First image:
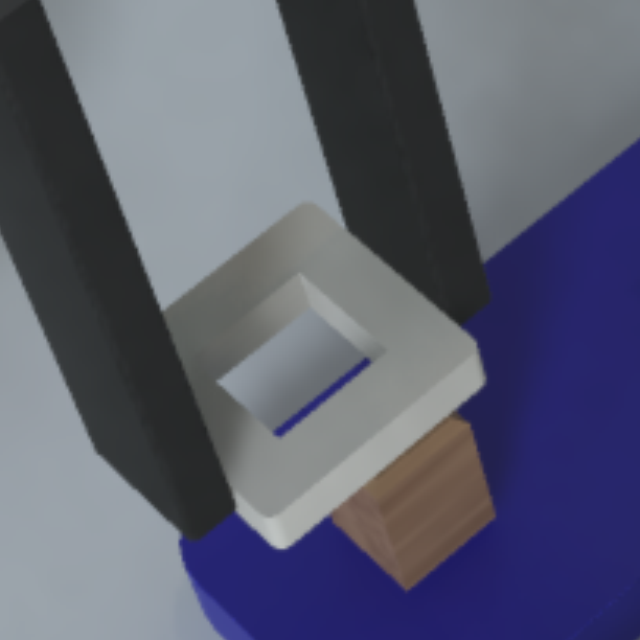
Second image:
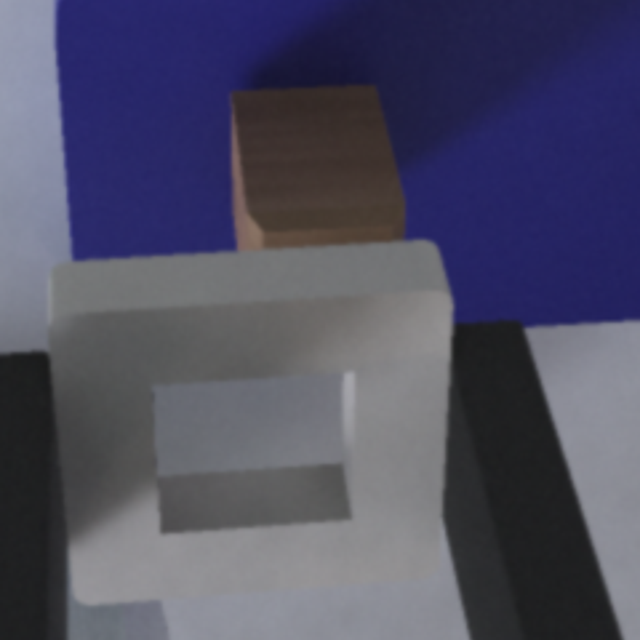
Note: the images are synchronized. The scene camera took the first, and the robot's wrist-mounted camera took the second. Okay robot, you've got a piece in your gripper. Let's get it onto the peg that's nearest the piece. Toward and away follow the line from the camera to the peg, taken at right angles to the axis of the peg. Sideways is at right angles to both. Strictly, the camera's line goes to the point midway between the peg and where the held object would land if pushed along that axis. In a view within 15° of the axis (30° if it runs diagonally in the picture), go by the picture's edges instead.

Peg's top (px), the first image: (383, 420)
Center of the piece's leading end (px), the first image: (301, 388)
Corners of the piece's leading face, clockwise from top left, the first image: (111, 395), (319, 232), (491, 380), (281, 555)
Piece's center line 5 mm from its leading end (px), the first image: (290, 358)
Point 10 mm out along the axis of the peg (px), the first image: (365, 364)
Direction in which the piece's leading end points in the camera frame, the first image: [0.07, 0.63, 0.77]
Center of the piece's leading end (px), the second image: (248, 398)
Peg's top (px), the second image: (327, 281)
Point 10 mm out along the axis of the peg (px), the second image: (342, 365)
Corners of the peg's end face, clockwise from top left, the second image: (263, 232), (392, 225), (388, 327), (264, 335)
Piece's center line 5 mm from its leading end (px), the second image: (254, 447)
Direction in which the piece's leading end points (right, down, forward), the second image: [-0.11, -0.55, 0.83]
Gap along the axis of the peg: 13.3 mm
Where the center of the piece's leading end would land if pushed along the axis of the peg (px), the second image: (235, 283)
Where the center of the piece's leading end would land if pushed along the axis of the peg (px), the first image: (326, 463)
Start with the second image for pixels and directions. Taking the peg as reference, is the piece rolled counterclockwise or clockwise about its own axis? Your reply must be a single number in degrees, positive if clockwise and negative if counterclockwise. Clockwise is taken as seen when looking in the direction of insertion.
0
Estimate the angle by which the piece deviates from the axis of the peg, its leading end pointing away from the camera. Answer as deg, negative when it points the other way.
0
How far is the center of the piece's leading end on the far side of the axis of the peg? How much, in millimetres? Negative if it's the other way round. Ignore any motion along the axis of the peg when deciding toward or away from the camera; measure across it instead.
-1.1
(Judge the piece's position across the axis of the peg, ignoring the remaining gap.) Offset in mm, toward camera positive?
1.1 mm
